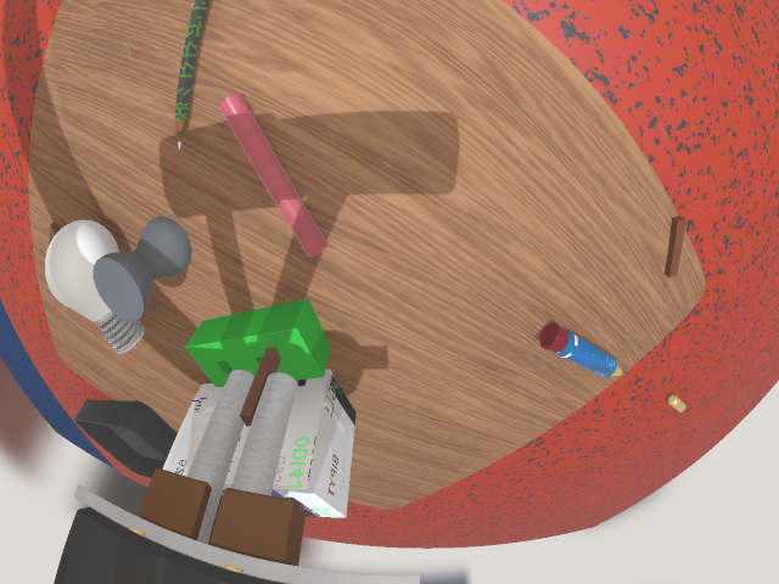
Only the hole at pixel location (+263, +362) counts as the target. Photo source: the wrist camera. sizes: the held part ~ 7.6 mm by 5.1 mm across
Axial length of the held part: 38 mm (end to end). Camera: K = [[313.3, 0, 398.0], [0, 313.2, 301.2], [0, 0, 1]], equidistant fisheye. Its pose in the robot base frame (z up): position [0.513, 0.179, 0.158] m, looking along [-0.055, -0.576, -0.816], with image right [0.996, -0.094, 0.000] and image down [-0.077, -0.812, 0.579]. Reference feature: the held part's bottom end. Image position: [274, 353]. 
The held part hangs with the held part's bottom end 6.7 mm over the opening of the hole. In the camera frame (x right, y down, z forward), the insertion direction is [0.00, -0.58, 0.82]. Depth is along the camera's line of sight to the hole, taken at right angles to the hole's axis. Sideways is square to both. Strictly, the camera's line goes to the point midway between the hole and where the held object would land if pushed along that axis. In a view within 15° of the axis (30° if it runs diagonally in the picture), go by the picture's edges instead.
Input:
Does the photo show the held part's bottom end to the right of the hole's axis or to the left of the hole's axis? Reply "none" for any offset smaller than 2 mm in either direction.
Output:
right

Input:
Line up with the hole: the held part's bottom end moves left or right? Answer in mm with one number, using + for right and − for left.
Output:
-3

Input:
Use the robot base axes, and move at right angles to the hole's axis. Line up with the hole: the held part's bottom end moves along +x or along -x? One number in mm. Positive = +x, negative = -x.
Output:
-14

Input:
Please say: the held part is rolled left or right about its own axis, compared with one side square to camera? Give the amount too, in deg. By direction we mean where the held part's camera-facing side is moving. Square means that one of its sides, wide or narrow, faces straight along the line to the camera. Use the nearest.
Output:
Hard to tell from this view: probably between 47.0° left and 14.0° left. A closer look or another angle would help.

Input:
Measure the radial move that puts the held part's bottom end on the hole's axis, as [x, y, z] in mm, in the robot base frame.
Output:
[-13.7, -13.1, 0.0]

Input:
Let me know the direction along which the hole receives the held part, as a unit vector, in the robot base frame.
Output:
[0.00, 0.00, -1.00]

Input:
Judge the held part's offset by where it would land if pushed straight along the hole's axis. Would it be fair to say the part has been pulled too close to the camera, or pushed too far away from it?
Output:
pulled

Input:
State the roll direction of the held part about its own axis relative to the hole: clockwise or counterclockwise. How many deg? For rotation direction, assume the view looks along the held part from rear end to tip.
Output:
Hard to tell from this view: probably between 34.0° clockwise and 1.0° clockwise. I'd look again from closer, or from another side.

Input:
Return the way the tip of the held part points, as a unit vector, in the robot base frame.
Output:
[0.00, 0.00, -1.00]

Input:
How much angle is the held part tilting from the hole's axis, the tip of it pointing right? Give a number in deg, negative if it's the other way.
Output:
0.0
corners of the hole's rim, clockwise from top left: [254, 357], [264, 356], [271, 367], [262, 368]
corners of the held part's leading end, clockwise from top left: [267, 347], [277, 347], [281, 359], [271, 358]
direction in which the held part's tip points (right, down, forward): [0.00, -0.58, 0.82]
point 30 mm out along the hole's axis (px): [244, 409]
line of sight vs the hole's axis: 51.9°
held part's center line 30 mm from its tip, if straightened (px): [254, 404]
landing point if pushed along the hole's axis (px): [278, 343]
